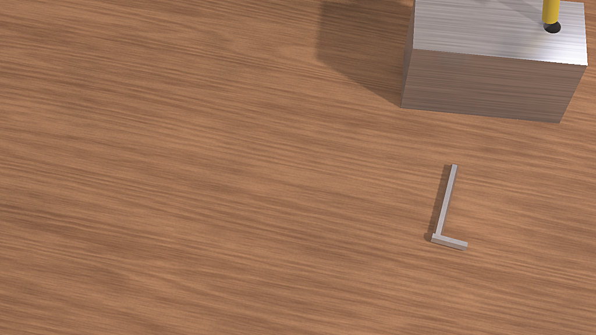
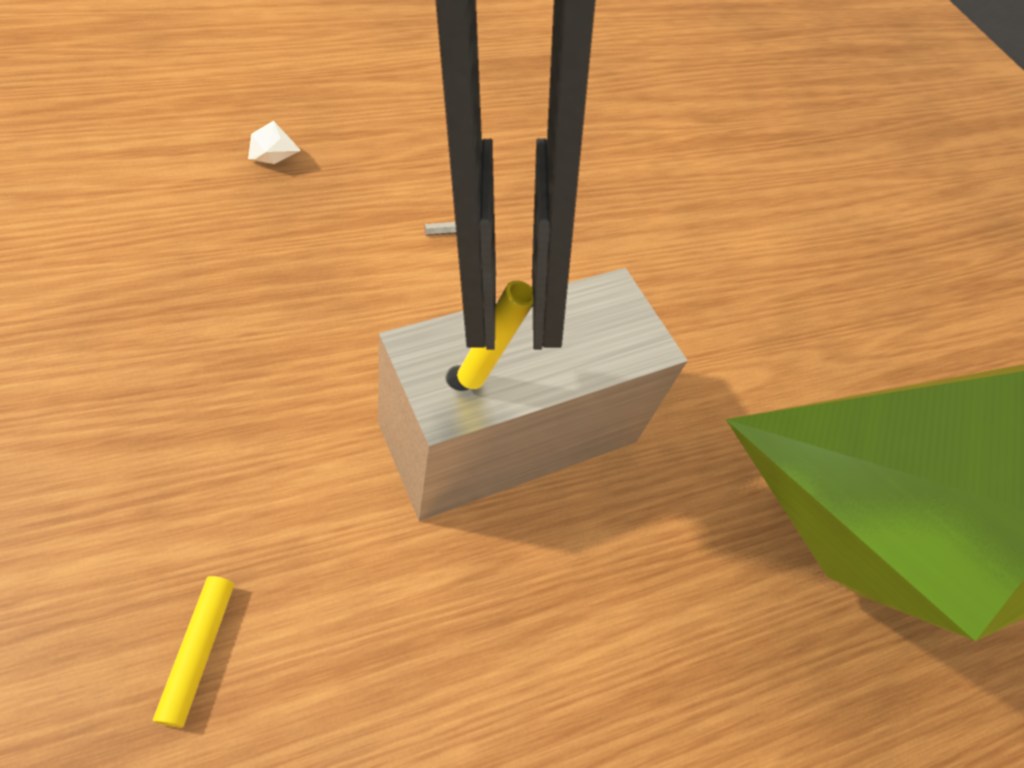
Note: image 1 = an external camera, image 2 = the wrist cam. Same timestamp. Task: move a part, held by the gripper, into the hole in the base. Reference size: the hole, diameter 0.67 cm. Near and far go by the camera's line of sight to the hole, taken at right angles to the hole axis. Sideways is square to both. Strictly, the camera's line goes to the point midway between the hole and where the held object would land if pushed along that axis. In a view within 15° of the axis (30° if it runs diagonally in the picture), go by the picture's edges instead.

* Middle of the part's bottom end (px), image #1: (549, 18)
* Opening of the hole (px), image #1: (552, 26)
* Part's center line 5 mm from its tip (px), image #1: (550, 9)
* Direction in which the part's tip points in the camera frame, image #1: [0.15, 0.58, 0.80]
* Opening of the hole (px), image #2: (461, 377)
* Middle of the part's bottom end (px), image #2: (471, 377)
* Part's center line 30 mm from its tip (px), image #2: (519, 296)
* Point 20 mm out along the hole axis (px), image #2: (470, 324)
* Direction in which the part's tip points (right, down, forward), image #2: [-0.35, 0.51, 0.79]
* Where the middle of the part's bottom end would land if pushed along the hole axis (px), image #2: (469, 383)
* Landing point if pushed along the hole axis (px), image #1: (548, 22)
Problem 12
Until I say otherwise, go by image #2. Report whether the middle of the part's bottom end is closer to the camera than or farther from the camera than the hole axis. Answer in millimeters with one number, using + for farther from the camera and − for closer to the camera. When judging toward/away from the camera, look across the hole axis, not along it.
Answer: -1
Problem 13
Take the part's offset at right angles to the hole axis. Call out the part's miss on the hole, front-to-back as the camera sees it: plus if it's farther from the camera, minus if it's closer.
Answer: -1 mm
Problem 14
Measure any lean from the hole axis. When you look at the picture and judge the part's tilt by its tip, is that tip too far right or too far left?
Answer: The tip is too far left.
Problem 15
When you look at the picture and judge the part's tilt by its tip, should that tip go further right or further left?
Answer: The tip should go further right.
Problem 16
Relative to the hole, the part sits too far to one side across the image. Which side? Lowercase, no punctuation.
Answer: right
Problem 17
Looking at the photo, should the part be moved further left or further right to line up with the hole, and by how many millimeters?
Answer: Further left, 2 mm
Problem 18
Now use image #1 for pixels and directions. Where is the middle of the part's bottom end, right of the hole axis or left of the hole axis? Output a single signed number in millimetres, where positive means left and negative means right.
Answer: 2
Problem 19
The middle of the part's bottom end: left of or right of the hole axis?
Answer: Left
